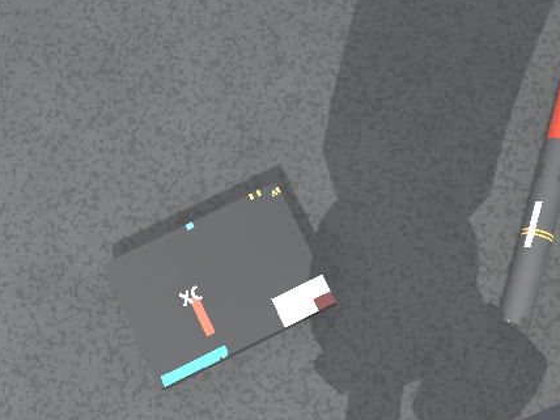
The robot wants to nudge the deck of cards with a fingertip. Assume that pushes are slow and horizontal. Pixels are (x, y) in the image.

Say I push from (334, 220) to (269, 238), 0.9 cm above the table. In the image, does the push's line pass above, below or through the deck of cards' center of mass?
Above it

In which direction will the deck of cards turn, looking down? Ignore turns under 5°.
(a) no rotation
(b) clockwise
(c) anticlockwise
c
